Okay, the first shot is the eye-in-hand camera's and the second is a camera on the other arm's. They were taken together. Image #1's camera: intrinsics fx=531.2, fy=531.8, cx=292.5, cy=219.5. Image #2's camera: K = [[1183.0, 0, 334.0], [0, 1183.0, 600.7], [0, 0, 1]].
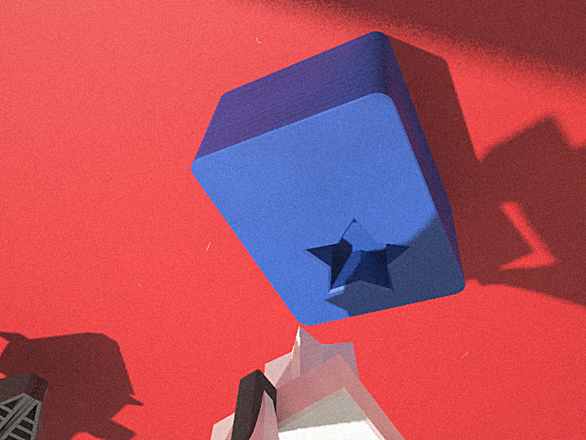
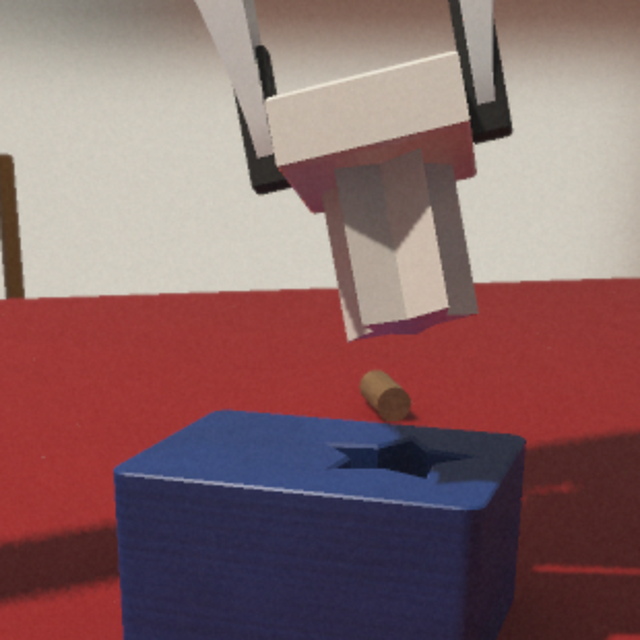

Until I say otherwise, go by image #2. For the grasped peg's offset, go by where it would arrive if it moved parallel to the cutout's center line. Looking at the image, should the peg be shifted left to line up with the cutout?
Yes
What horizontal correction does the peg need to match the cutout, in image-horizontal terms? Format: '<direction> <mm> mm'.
left 3 mm
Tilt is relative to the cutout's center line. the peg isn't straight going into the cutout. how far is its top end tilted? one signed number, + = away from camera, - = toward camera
+18°
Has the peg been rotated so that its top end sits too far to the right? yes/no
no
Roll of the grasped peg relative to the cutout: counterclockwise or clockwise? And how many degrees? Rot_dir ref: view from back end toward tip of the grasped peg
Counterclockwise, 9°
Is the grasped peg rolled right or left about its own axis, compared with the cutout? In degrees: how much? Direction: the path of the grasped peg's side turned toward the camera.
Right, 9°
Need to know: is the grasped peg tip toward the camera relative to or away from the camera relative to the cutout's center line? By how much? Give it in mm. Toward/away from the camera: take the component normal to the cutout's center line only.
Toward, 21 mm
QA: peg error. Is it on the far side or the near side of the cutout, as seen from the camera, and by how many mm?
Near side, 21 mm
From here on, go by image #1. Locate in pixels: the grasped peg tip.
(312, 365)
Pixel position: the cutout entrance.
(358, 261)
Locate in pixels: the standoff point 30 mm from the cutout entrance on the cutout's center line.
(357, 323)
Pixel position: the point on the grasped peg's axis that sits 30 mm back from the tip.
(315, 424)
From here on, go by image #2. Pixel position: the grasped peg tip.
(410, 324)
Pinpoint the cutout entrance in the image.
(394, 455)
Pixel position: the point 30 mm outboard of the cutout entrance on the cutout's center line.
(398, 342)
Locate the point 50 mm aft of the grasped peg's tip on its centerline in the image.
(373, 113)
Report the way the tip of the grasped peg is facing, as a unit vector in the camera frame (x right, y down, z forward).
[0.18, 0.98, 0.06]
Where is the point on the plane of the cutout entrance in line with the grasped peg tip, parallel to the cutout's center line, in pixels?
(405, 478)
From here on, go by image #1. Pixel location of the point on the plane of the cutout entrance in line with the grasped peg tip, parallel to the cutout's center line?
(319, 286)
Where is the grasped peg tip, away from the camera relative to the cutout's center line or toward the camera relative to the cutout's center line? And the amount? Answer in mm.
Away, 16 mm
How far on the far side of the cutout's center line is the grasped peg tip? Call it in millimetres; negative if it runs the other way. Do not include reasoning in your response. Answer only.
16
